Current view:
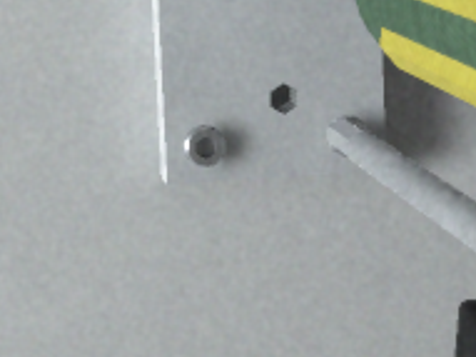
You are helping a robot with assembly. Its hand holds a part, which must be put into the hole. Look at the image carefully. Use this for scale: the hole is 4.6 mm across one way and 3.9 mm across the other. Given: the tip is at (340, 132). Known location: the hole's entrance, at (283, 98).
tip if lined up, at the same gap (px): (333, 134)
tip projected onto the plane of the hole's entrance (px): (290, 97)
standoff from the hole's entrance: 26.0 mm
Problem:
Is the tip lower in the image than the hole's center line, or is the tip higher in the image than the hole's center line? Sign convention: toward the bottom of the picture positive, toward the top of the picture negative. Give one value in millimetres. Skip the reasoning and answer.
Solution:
-0.2
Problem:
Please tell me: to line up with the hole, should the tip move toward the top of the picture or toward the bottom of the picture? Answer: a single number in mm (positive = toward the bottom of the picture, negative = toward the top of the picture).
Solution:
0.2
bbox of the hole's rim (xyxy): [269, 84, 297, 113]
